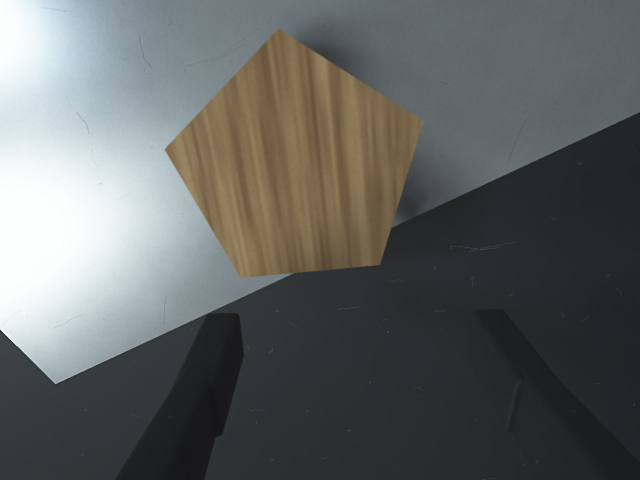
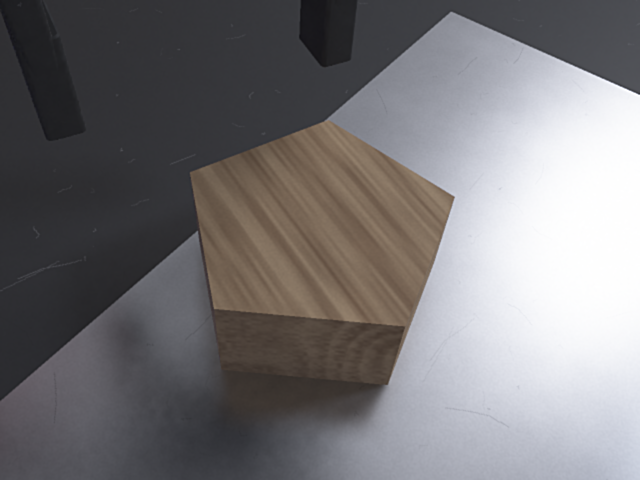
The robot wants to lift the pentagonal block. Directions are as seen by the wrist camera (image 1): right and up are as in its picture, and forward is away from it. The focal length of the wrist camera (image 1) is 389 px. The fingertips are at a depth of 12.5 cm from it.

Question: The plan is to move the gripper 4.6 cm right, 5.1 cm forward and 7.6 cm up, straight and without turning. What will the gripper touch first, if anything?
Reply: The pentagonal block

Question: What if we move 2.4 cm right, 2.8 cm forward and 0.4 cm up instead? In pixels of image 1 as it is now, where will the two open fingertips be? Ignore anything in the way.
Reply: (316, 308) and (500, 305)

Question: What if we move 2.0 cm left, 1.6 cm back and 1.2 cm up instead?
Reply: (160, 305) and (417, 302)

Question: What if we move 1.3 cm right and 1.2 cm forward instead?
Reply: (286, 327) and (491, 324)

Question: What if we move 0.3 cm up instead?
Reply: (242, 326) and (466, 323)
